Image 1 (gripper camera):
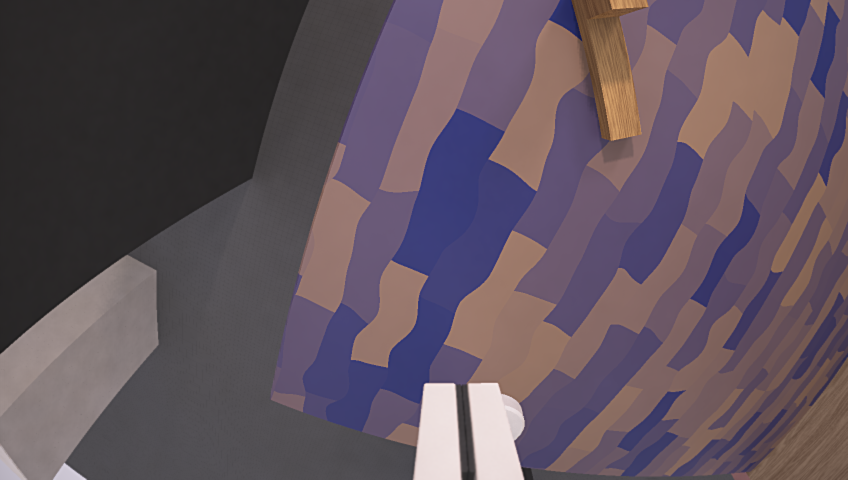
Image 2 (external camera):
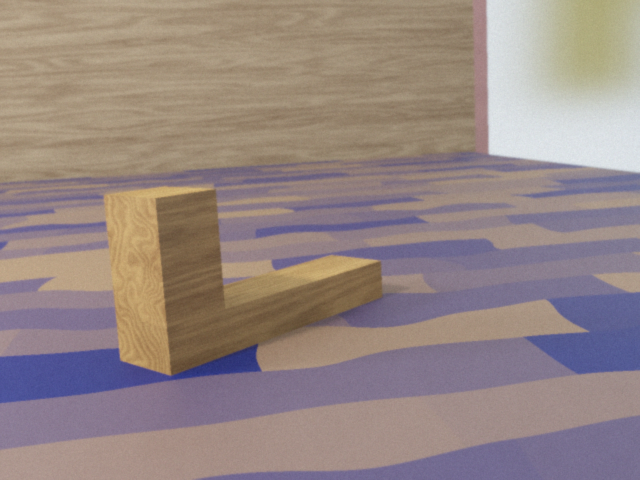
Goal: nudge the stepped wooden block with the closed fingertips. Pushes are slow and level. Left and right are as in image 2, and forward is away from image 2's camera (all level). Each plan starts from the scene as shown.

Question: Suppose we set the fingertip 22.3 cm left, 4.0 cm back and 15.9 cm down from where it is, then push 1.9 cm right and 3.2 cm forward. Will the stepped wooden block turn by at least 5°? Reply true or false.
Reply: false

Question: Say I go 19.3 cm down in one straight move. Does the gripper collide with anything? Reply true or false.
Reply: false

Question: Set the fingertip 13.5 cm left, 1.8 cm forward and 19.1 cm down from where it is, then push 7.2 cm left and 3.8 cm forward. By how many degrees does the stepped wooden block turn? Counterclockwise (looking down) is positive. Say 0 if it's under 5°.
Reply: 63

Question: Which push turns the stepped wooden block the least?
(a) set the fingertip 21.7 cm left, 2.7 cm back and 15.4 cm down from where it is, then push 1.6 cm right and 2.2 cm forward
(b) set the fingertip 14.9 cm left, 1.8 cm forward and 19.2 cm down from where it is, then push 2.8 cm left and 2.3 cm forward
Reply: (a)

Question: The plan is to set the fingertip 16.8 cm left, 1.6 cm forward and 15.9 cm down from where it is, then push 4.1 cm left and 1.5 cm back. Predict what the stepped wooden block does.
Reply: It slides, and turns clockwise by about 15° (seen from above).

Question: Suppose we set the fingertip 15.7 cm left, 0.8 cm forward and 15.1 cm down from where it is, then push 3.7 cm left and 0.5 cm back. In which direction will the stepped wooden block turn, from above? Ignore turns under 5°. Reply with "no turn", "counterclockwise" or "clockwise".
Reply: clockwise

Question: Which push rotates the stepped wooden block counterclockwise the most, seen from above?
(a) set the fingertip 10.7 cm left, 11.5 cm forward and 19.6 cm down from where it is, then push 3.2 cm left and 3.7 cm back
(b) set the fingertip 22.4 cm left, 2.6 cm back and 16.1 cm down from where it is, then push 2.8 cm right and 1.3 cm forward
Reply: (b)
